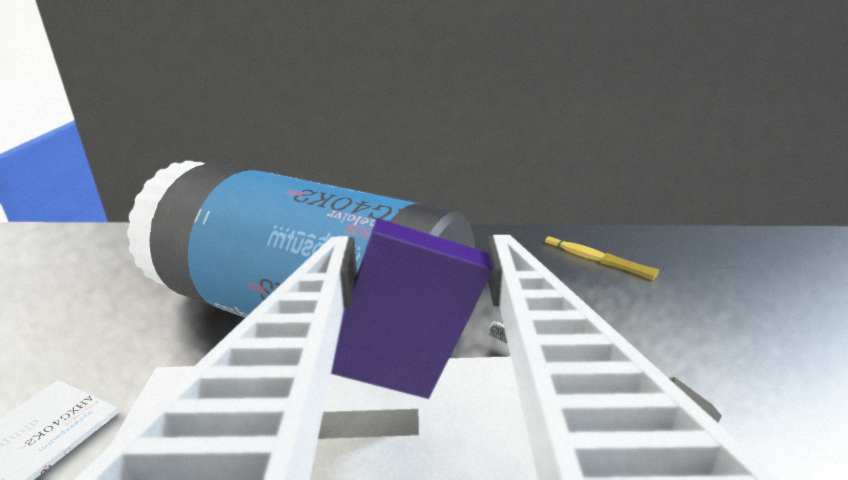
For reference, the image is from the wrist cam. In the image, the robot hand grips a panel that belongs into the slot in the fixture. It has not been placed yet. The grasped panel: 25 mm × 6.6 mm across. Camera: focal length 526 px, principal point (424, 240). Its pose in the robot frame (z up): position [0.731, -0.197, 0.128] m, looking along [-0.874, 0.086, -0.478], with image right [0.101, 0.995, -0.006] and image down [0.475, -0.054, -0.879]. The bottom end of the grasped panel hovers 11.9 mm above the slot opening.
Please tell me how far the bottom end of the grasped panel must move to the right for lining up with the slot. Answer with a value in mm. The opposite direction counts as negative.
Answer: -4
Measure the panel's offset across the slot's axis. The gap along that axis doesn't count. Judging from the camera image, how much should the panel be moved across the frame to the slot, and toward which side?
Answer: 4 mm toward the left
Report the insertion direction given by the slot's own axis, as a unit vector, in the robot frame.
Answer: [0.00, 0.00, -1.00]
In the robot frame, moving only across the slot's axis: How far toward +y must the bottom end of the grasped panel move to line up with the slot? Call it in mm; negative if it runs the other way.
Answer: -4
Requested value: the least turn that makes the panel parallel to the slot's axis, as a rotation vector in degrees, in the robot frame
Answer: [20, -2, 0]
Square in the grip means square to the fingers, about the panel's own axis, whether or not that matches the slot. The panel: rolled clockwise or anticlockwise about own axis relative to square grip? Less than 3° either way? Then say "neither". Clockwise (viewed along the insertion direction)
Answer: neither
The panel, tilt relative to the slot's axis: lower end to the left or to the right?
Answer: left
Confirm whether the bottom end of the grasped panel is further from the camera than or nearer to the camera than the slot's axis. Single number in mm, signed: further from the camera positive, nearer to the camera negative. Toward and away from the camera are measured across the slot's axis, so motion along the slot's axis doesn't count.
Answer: 3
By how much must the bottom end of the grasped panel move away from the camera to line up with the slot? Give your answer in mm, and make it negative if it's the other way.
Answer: -3
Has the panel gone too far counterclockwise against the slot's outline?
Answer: No
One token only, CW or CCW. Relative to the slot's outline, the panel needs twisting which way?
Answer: CCW
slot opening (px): (363, 423)
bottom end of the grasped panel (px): (378, 376)
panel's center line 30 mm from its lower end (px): (421, 274)
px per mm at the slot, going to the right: 4.2
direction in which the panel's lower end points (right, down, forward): [-0.34, 0.83, 0.45]
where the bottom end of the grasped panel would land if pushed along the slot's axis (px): (380, 413)
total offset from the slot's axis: 5 mm
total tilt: 20.3°
